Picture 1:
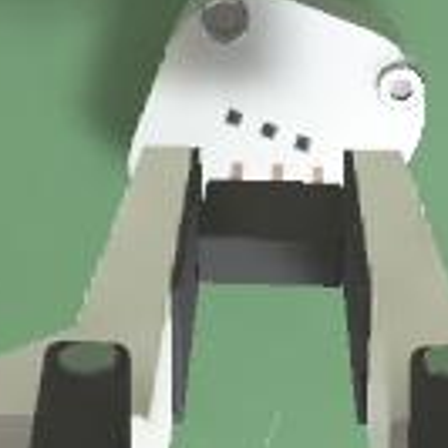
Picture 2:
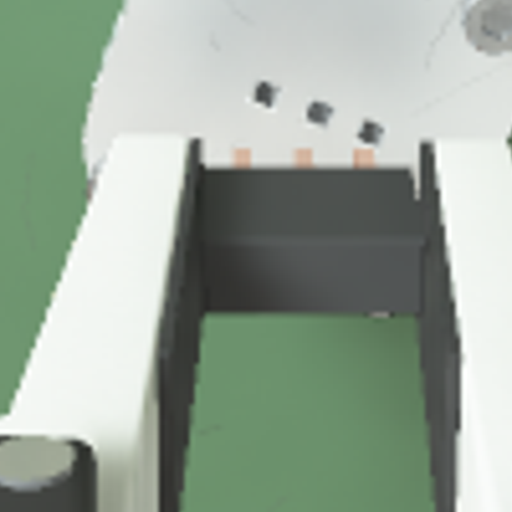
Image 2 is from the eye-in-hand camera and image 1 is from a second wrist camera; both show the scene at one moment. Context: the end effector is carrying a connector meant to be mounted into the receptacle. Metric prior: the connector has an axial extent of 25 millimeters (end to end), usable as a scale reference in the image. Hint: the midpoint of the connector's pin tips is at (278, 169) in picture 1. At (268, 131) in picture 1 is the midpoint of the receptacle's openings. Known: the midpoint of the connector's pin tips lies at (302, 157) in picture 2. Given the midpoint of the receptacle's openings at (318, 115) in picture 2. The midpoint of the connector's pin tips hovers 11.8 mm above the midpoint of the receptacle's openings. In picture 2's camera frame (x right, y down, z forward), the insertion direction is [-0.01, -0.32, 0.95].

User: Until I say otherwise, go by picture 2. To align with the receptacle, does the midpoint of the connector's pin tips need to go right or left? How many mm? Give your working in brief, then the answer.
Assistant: Tip at (302, 157), receptacle at (318, 115)
Gap along the axis ≈ 11.8 mm
Pushed straight in, it lands at (302, 109)
Its miss has a component of 16.3 px left
Scale that way ≈ 11.19 px/mm
Offset = 16.3 / 11.19 = 1.5 mm
So: 1.5 mm right
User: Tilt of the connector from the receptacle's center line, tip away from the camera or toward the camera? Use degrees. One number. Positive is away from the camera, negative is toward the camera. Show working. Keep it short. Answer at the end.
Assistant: If it were straight, the connector would be seen about 21° from end-on
It's seen about 20° from end-on
Its tail end leans 21 - 20 = 1° toward the camera, so its tip points away from the camera
So: 1
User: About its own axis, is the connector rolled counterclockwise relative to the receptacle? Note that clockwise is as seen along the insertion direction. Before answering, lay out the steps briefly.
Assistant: Across its tip, its midline runs from (233, 158) to (372, 157)
Matched to the receptacle, that would run from (237, 134) to (367, 180)
So it's rolled about 21° counterclockwise
So: yes
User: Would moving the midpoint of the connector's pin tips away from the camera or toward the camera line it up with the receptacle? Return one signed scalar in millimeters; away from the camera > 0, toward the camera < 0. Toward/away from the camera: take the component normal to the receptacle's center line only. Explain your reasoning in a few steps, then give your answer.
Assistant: Picture 2: tip at (302, 157), receptacle at (318, 115)
Picture 1: tip at (278, 169), receptacle at (268, 131)
Let g be the gap along the axis, d the offset away from picture 2's camera, and s the offset to the right in picture 2
s ≈ -1.5 mm
In picture 2 it looks 3.5 mm out along the axis: 0.35 g + 0.94 d + 0.01 s = 3.5
In picture 1 it looks 4.8 mm out along the axis: 0.36 g - 0.93 d + 0.07 s = 4.8
Solving: g = 11.9 mm, d = -0.7 mm
So: 0.7
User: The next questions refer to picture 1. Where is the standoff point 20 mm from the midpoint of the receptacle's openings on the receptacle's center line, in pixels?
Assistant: (265, 190)
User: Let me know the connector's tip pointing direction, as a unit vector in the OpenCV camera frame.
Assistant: [0.04, -0.36, 0.93]
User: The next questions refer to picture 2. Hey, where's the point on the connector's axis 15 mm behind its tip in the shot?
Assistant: (309, 225)
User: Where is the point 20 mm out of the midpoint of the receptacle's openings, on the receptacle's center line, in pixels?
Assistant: (321, 201)
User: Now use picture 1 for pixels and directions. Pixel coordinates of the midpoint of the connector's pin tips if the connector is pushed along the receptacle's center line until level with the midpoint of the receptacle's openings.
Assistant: (279, 135)
